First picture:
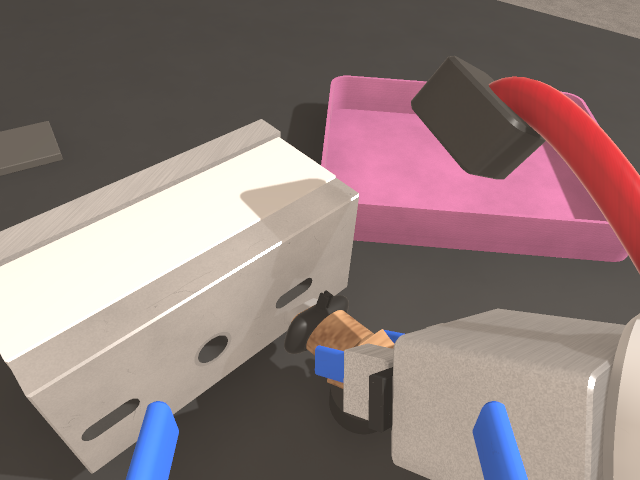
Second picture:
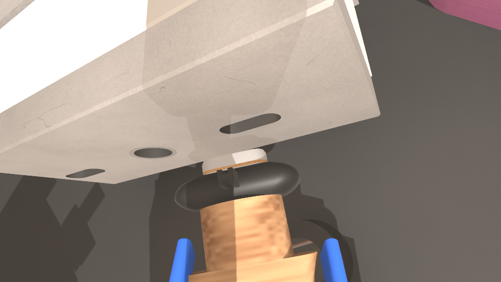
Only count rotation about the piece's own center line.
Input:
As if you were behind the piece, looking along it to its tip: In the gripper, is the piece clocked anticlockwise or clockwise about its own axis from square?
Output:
anticlockwise

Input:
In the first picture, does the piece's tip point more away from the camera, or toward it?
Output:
away
